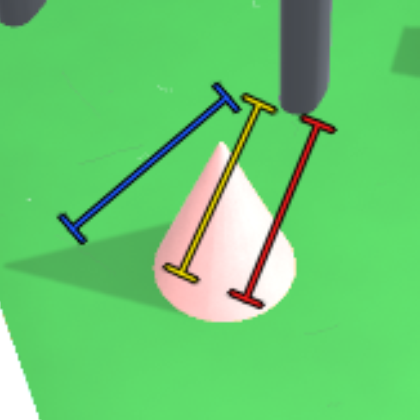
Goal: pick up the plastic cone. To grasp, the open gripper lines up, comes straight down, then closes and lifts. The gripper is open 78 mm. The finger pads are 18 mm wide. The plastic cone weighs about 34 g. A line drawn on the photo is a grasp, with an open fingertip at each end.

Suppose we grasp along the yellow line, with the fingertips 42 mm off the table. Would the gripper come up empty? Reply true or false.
false
